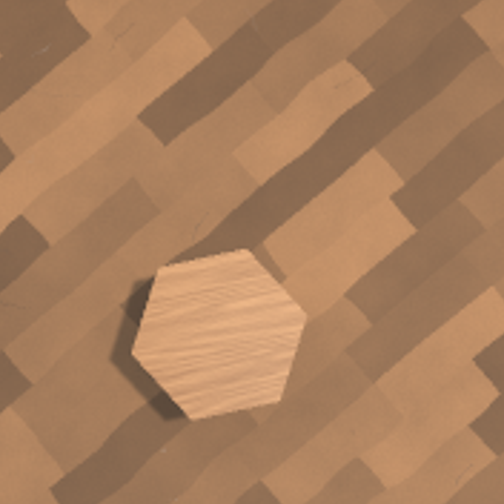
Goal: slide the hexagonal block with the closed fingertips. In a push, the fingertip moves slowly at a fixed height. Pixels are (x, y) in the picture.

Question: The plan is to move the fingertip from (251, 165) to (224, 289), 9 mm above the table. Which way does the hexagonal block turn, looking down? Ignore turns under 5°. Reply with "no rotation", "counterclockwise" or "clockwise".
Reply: no rotation
